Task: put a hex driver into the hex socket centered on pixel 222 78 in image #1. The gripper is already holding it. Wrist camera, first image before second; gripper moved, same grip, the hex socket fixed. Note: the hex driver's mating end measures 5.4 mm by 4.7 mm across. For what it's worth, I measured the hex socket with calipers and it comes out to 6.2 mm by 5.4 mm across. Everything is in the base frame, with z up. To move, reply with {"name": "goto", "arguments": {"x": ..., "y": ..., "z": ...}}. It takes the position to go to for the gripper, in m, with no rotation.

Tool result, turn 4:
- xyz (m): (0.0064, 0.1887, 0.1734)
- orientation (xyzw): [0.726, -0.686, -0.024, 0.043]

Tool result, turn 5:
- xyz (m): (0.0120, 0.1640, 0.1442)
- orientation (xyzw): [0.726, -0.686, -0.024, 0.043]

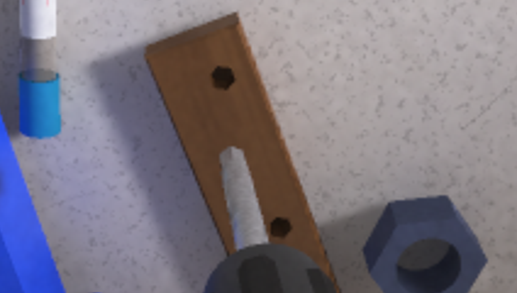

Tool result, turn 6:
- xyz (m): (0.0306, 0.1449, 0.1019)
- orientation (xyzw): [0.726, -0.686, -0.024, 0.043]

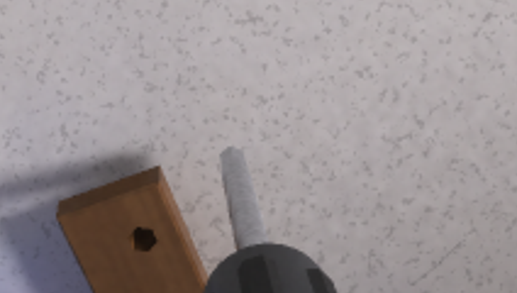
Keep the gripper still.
{"name": "goto", "arguments": {"x": 0.0306, "y": 0.1449, "z": 0.1019}}
